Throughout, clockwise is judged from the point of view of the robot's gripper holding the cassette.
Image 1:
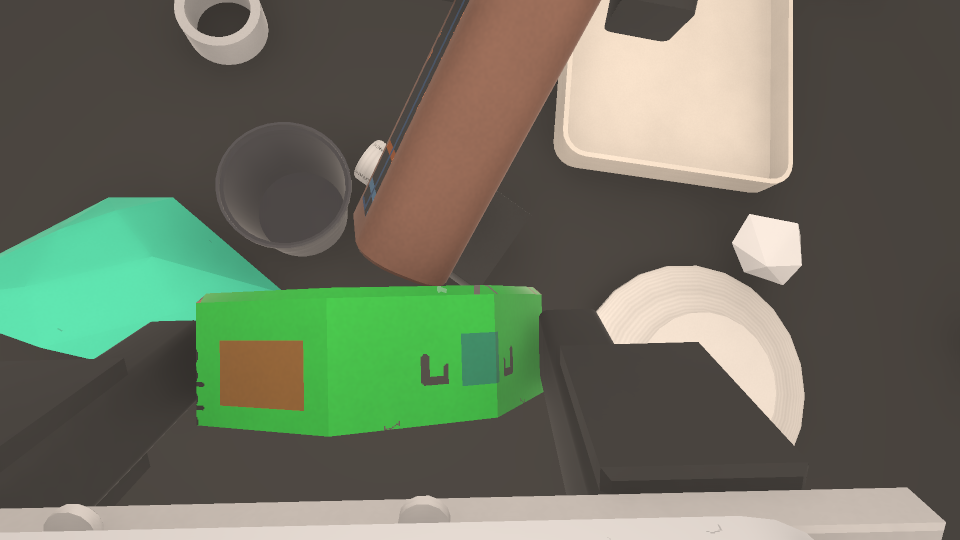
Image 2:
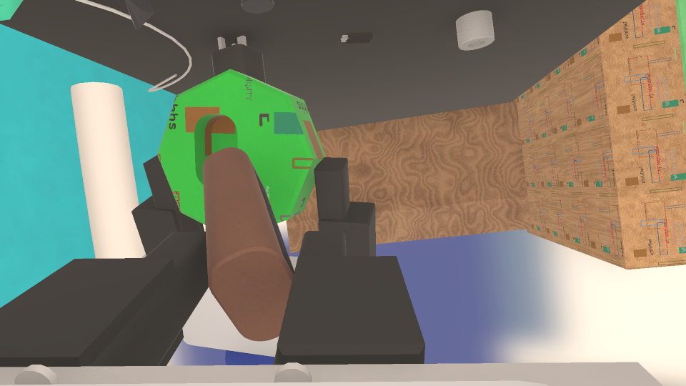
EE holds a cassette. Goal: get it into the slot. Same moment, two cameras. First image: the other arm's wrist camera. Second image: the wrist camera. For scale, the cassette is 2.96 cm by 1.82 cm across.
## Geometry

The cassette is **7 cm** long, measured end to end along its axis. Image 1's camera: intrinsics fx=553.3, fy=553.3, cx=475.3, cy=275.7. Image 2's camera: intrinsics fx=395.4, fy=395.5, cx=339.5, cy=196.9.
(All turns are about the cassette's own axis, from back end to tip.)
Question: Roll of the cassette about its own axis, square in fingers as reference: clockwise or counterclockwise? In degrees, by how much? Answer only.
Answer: 18 deg counterclockwise

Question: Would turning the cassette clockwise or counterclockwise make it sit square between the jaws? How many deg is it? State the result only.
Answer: 18 deg clockwise
